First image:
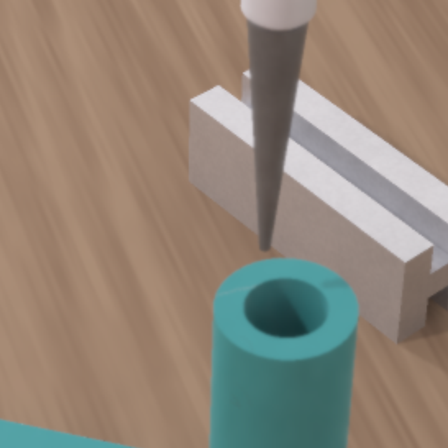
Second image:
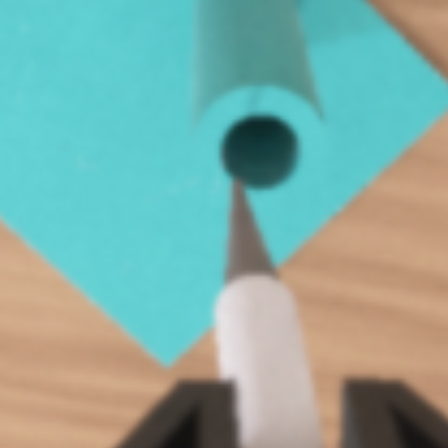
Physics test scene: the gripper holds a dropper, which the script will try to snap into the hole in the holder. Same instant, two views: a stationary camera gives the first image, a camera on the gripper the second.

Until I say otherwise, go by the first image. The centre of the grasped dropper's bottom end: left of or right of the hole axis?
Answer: left
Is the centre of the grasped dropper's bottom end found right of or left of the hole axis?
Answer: left
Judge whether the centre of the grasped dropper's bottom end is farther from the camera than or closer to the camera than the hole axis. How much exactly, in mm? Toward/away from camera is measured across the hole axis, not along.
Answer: farther, 1.7 mm
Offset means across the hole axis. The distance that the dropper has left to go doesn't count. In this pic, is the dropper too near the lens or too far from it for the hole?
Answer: Too far
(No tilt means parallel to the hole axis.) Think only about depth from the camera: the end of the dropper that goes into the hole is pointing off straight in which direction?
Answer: Away from the camera
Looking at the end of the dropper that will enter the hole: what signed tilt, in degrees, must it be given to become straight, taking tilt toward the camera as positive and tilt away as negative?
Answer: 2°
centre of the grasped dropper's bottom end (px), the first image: [264, 247]
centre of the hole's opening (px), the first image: [286, 307]
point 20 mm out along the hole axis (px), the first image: [294, 169]
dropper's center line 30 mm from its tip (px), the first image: [277, 31]
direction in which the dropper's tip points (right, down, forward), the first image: [-0.11, 0.76, 0.64]
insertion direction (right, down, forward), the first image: [-0.10, 0.78, 0.62]
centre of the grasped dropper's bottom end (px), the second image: [236, 184]
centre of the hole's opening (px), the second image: [260, 152]
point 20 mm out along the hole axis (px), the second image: [267, 214]
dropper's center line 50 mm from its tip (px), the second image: [268, 396]
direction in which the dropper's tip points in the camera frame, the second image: [-0.03, -0.36, 0.93]
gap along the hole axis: 7.2 mm
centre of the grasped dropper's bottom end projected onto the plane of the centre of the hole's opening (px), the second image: [235, 163]
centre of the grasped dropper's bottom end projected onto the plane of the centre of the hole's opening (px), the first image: [262, 295]
